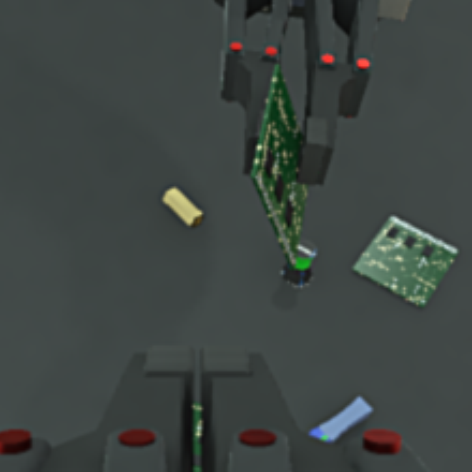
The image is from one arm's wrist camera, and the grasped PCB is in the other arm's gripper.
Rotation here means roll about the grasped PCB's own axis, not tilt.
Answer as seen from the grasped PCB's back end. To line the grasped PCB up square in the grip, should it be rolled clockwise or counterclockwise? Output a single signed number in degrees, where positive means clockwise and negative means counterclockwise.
-25
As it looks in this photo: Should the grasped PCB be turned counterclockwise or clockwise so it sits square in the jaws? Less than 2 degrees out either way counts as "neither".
clockwise
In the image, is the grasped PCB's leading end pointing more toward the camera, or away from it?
toward
